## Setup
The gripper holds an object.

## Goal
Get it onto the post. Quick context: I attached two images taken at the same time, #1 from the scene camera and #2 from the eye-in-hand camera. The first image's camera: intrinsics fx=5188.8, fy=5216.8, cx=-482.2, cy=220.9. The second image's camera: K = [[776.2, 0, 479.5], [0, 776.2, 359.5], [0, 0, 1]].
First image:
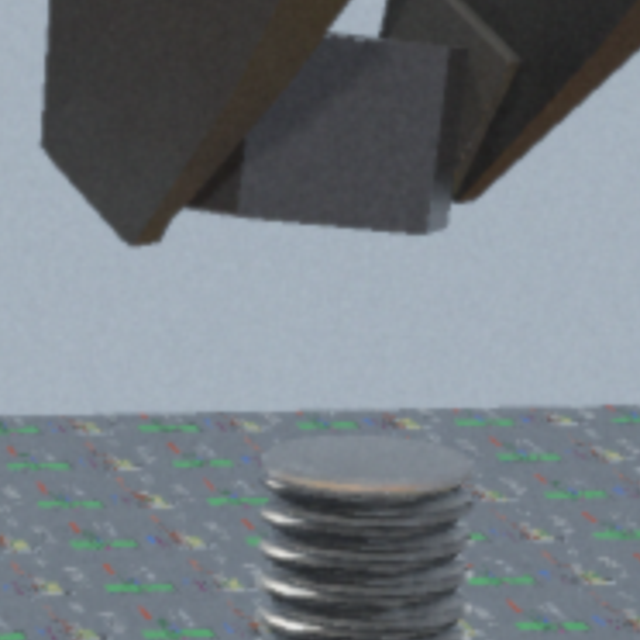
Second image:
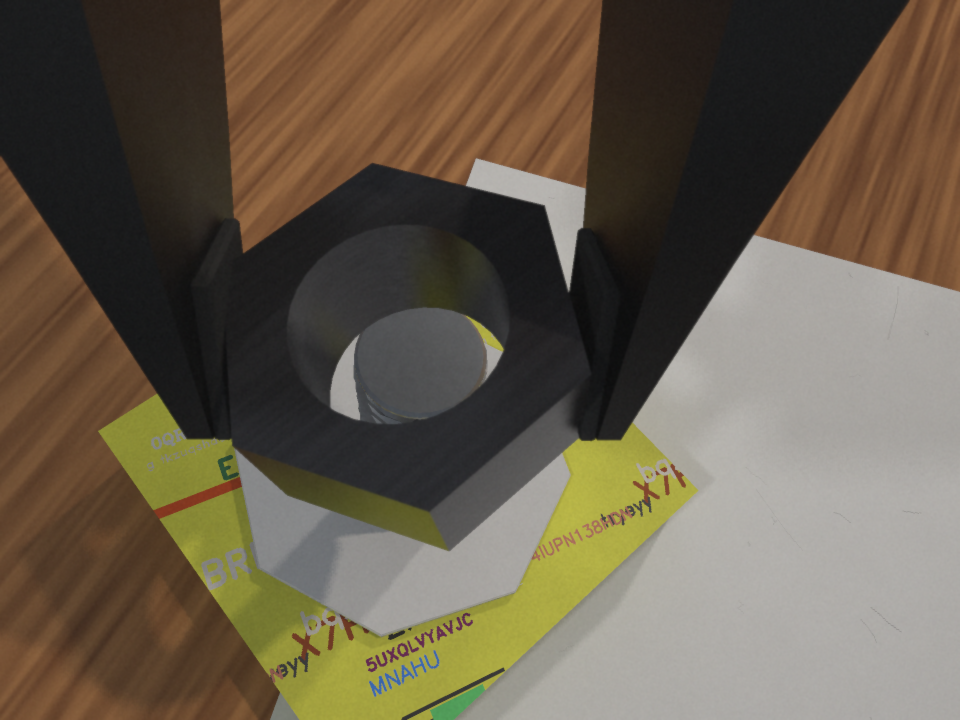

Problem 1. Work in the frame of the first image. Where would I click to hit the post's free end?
(366, 456)

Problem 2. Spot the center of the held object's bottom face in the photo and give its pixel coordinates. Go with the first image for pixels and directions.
(265, 211)

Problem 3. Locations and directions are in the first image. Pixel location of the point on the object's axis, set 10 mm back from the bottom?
(275, 121)

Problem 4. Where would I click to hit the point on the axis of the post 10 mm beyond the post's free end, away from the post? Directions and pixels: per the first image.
(369, 367)

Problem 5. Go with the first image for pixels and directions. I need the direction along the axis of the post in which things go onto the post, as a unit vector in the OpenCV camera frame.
[0.00, 0.98, 0.17]

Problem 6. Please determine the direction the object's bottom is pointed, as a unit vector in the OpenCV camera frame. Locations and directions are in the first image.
[-0.11, 0.99, 0.07]

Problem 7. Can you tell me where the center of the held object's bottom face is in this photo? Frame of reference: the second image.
(421, 388)

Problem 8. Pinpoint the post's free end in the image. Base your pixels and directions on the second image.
(420, 354)

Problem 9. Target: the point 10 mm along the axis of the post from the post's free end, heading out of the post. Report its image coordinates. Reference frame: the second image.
(421, 327)

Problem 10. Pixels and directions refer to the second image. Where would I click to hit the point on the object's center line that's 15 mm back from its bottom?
(404, 339)

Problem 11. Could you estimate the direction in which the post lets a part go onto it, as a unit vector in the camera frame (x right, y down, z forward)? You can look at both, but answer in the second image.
[-0.09, 0.44, 0.89]

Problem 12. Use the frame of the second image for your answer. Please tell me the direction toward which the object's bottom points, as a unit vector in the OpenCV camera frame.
[0.06, 0.42, 0.91]

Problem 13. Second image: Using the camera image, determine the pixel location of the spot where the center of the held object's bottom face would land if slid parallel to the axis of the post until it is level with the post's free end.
(418, 450)

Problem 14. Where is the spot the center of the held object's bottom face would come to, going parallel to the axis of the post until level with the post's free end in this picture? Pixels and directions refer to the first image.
(259, 428)

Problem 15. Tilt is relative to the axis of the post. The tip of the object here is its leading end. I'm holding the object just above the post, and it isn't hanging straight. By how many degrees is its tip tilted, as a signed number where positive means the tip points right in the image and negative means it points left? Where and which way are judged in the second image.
8°

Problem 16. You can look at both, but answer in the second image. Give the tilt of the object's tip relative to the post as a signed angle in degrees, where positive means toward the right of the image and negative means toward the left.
+8°

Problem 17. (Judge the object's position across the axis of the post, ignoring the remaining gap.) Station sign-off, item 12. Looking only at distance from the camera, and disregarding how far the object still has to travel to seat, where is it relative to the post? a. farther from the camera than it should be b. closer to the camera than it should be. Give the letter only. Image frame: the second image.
b

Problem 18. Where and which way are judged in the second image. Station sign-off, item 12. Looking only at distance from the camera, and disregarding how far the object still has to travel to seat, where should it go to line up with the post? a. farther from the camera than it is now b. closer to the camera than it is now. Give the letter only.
a

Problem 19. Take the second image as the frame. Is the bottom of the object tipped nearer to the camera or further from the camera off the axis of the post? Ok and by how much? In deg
2° further

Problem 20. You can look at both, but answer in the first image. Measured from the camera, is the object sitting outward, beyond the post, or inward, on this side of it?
Outward

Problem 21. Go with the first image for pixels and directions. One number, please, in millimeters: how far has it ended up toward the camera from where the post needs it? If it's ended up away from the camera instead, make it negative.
-13 mm
